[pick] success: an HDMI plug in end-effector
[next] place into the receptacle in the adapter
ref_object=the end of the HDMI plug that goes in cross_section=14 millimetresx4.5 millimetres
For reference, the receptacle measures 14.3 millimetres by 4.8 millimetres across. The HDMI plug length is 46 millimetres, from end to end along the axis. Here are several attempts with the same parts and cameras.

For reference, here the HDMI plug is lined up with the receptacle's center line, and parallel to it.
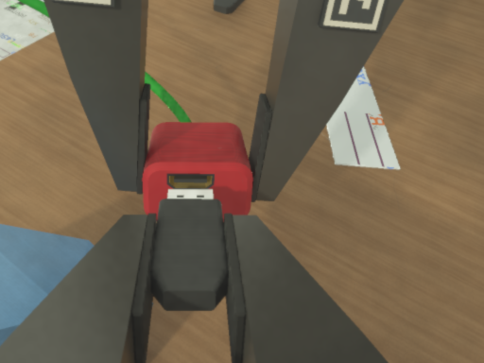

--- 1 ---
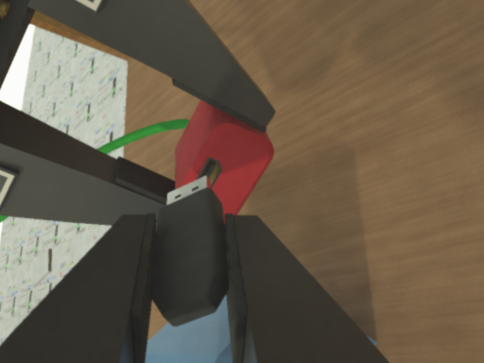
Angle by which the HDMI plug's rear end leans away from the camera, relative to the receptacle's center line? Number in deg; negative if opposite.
6
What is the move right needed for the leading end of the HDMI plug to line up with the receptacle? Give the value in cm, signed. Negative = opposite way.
0.57
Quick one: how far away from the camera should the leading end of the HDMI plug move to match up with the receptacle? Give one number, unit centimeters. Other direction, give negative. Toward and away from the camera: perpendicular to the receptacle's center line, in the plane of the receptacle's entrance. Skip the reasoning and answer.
0.34
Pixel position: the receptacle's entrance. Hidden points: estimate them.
[206, 179]
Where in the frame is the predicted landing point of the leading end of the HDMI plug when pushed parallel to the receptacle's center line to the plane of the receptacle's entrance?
[189, 172]
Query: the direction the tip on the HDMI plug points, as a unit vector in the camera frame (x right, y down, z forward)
[-0.02, -0.53, 0.85]

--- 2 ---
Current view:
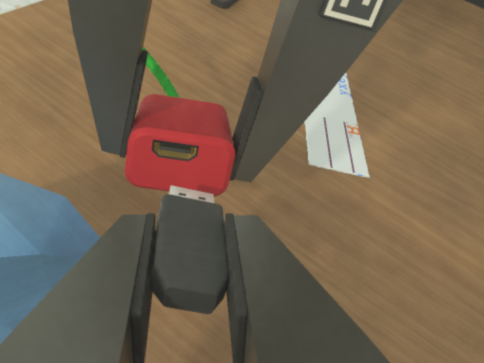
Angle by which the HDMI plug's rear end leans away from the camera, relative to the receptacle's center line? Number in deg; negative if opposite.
0
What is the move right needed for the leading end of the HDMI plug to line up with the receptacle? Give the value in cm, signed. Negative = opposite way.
-0.59
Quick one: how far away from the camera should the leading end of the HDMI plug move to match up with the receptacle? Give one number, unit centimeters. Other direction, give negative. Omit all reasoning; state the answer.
-0.77
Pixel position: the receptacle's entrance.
[174, 151]
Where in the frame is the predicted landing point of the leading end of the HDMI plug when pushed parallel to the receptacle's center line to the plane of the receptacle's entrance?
[190, 171]
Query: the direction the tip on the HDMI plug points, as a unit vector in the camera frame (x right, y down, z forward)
[-0.02, -0.41, 0.91]

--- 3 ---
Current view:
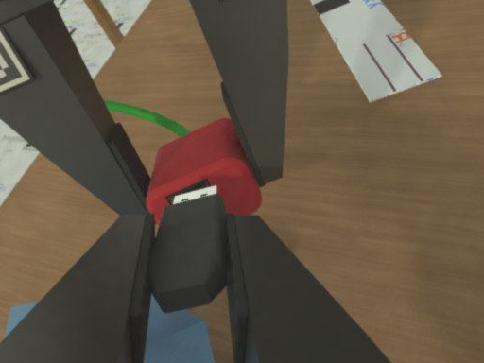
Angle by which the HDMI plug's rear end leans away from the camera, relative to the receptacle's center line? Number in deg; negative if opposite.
-1
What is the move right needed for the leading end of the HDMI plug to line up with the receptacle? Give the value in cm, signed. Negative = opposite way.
-0.26
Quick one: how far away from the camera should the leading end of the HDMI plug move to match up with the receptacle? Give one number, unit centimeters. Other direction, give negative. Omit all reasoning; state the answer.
0.38
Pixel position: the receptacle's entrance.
[189, 194]
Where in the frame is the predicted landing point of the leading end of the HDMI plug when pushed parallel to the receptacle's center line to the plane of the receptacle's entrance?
[198, 185]
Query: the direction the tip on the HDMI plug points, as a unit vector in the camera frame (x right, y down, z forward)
[0.07, -0.40, 0.92]

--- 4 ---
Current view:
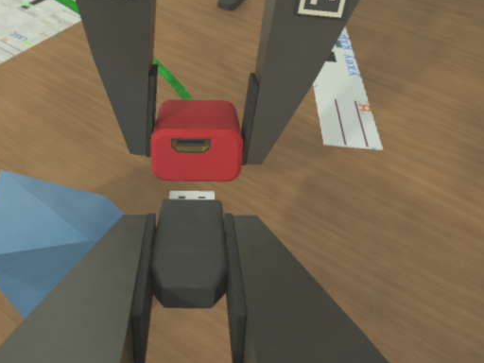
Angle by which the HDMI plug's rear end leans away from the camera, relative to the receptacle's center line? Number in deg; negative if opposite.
-2
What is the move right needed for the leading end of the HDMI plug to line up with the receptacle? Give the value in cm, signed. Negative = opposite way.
-0.14
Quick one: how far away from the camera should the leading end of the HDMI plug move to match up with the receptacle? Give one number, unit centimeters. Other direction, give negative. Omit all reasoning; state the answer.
0.07
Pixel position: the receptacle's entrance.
[190, 145]
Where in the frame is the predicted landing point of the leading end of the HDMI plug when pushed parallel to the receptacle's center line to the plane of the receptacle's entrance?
[194, 144]
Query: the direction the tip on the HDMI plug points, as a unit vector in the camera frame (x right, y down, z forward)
[0.00, -0.39, 0.92]
